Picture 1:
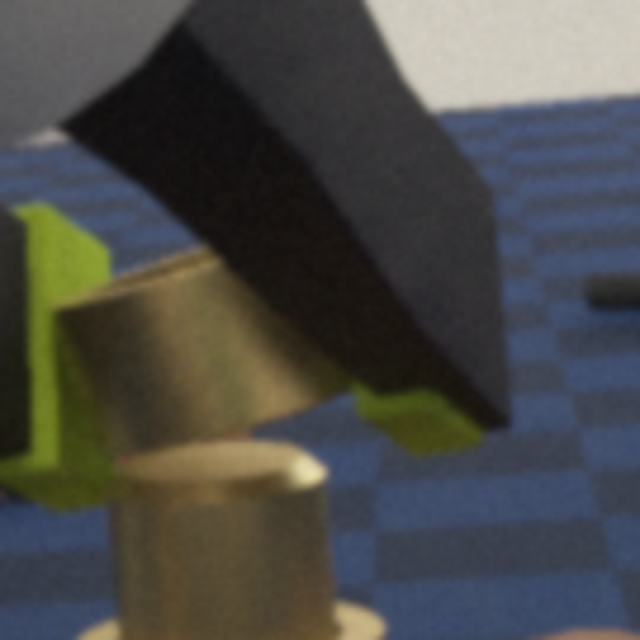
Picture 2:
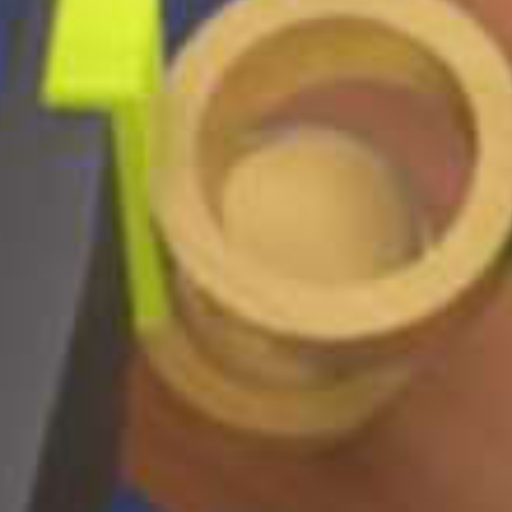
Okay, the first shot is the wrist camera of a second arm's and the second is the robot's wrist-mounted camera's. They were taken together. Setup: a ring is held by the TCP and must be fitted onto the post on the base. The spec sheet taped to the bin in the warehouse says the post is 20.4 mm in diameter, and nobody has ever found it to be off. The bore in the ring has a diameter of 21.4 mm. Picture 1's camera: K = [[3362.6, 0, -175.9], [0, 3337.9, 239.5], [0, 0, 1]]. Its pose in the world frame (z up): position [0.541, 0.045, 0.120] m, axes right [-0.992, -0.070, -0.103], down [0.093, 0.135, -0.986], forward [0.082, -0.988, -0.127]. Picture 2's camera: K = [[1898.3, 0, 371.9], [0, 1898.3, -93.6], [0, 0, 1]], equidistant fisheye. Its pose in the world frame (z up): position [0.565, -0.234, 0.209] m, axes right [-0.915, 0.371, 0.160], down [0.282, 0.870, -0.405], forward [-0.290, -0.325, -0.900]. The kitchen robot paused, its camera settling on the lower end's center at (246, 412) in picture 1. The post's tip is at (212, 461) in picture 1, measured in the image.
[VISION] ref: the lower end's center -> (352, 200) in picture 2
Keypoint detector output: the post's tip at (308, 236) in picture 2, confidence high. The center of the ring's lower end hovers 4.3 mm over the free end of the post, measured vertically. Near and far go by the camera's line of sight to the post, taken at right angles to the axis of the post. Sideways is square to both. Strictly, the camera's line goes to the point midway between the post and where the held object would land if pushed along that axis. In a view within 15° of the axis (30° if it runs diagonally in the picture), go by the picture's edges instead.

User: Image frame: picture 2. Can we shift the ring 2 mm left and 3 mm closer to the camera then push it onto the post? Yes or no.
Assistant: No. Tilt the ring's back end 12° right and 6° farther from the camera, pivoting on its lower end. Then make that move, and push it straight on.
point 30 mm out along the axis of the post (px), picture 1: (183, 143)
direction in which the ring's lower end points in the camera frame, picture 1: [0.31, 0.95, 0.02]
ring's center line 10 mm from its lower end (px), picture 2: (341, 166)
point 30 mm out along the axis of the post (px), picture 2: (365, 130)
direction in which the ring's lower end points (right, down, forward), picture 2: [0.07, 0.41, 0.91]
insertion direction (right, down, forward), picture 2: [-0.16, 0.41, 0.90]
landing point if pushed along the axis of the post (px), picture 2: (344, 214)
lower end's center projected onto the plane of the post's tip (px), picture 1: (250, 456)

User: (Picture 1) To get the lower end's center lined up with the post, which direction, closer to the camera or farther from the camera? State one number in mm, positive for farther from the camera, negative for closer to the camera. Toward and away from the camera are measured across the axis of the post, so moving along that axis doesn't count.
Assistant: -1

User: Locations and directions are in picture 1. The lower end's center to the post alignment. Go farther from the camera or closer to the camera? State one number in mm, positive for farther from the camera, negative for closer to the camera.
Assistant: -1
